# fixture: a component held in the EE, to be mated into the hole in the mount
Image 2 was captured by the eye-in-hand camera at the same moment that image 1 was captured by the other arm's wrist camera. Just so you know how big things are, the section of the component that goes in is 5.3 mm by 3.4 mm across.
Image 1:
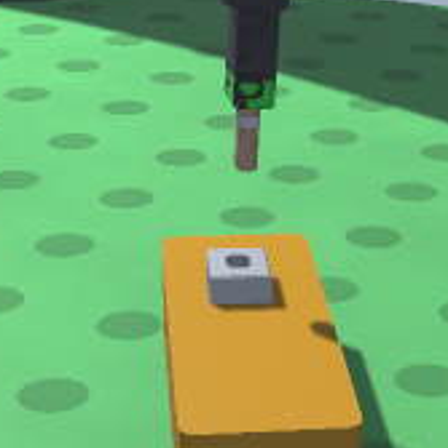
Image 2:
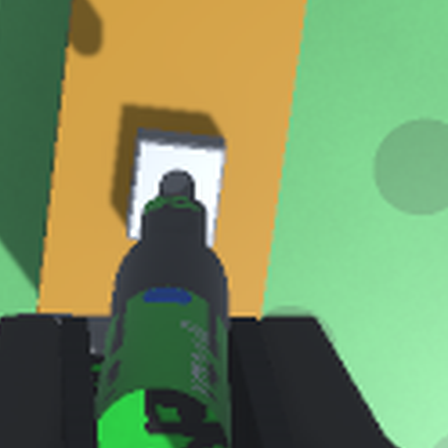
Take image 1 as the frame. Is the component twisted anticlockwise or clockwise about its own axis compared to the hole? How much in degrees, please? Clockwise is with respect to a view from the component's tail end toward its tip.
6° anticlockwise

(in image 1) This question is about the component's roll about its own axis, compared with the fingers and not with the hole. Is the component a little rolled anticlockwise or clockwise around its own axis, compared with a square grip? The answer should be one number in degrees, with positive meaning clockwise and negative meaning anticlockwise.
0

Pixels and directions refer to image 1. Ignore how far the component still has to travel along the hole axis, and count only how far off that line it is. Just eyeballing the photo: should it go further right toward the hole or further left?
It should go further left.

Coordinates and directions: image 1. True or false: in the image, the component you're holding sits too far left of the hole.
False

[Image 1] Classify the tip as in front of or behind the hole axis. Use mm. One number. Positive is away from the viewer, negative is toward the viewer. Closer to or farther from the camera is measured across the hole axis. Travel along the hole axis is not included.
-2.3

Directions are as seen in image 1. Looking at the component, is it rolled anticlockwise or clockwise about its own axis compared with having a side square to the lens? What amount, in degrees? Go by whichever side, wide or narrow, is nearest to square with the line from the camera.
Unclear from this view: somewhere between 17° clockwise and 21° anticlockwise. I'd look again from closer, or from another side.

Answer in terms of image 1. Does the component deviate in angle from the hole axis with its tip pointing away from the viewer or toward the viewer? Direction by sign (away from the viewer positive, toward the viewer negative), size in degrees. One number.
1

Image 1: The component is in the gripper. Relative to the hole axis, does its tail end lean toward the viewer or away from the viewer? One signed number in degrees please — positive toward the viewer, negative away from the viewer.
1
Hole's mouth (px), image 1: (238, 261)
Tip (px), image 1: (245, 166)
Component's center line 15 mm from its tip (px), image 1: (250, 76)
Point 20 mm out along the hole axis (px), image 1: (238, 148)
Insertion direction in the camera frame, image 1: [-0.03, 0.90, 0.44]
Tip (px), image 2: (176, 218)
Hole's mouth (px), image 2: (176, 194)
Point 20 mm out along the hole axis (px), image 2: (182, 247)
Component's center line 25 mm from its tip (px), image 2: (171, 286)
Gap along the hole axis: 17.8 mm
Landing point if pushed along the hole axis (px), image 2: (170, 173)
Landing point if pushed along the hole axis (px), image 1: (245, 266)

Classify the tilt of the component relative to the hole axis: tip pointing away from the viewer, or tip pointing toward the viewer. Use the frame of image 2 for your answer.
Away

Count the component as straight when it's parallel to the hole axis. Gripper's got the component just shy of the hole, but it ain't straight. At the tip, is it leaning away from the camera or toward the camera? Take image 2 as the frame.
Away
